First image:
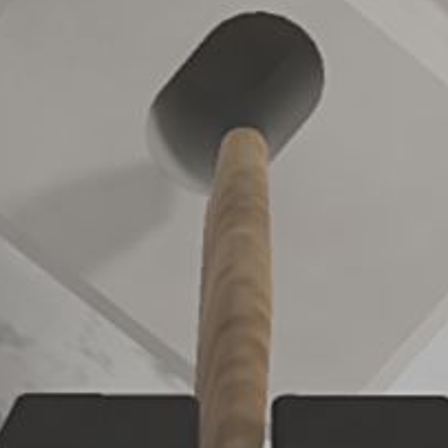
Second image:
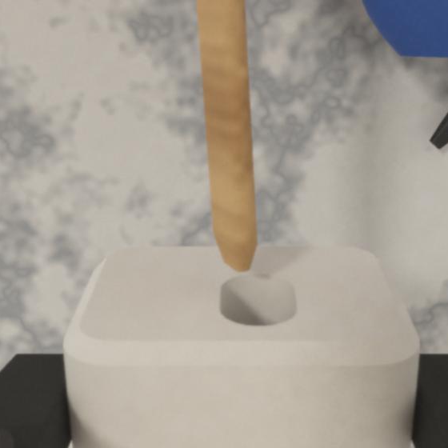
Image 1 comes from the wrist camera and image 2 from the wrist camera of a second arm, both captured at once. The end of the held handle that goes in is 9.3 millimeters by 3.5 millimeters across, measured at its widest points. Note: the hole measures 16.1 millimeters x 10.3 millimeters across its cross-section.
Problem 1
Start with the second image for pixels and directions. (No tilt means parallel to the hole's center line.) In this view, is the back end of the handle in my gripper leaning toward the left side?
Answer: Yes

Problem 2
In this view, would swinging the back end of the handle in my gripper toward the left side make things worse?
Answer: Yes

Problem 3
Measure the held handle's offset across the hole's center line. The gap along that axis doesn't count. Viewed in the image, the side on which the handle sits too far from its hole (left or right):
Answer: Left

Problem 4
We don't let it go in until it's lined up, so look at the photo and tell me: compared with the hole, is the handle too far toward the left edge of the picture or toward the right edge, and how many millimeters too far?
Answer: Toward the left edge, 2.9 mm

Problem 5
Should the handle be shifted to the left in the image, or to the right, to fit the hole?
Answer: It should be shifted to the right.

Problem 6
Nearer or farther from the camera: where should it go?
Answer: nearer

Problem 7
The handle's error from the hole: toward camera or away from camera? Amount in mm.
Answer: Away from camera, 3.2 mm.

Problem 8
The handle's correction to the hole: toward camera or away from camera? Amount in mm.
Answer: Toward camera, 3.2 mm.

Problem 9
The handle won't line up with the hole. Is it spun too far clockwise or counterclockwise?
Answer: It's spun 27° too far counterclockwise.

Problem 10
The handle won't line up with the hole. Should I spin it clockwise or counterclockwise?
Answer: Spin it 27° clockwise.
